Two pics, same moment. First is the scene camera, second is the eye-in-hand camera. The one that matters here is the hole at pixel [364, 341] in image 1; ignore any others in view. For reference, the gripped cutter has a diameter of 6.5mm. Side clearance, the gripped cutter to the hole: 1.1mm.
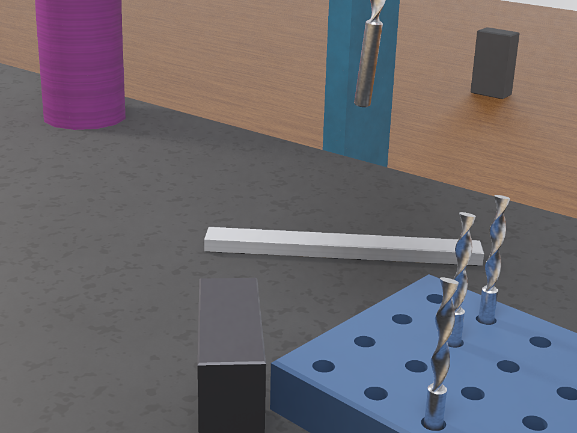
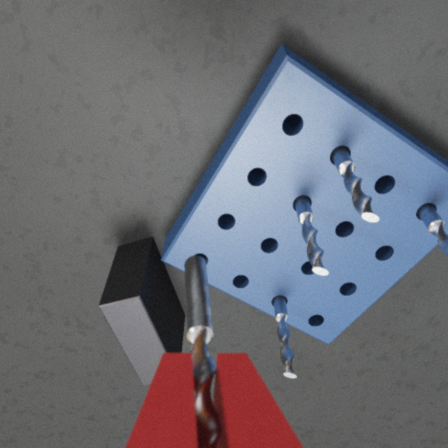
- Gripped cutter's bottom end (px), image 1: (362, 105)
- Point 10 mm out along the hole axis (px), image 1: (366, 319)
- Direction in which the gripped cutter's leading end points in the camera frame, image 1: [-0.11, 0.91, 0.41]
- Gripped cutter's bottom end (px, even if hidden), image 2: (195, 263)
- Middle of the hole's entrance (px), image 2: (226, 221)
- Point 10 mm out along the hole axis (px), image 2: (226, 232)
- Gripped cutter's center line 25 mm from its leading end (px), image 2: (198, 316)
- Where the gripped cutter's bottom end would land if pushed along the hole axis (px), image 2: (204, 154)
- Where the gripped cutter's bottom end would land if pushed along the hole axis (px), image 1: (350, 300)
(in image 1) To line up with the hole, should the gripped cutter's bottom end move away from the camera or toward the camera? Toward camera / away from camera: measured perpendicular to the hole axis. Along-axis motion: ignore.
Toward
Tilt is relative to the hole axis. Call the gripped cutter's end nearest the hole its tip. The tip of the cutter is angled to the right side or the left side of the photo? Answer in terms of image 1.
It is angled to the left side.
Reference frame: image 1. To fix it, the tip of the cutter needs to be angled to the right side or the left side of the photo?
It needs to be angled to the right side.
